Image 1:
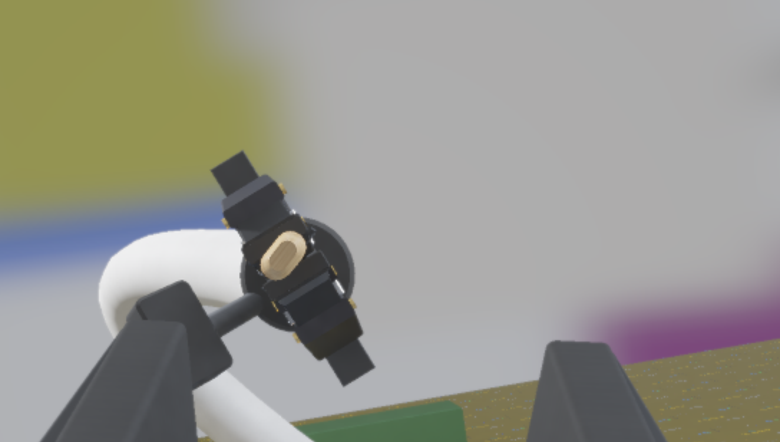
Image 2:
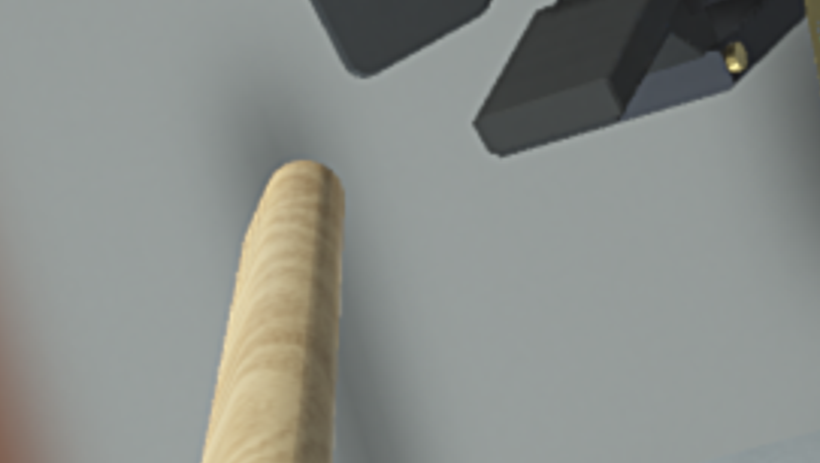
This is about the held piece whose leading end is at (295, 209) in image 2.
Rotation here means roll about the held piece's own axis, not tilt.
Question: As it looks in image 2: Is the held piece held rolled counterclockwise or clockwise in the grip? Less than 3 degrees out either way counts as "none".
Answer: Clockwise
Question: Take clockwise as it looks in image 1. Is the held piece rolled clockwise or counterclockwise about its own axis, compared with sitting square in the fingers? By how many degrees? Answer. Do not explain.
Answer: Counterclockwise, 19.5 degrees
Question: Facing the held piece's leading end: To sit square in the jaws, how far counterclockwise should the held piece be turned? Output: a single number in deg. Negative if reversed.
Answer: -19.5
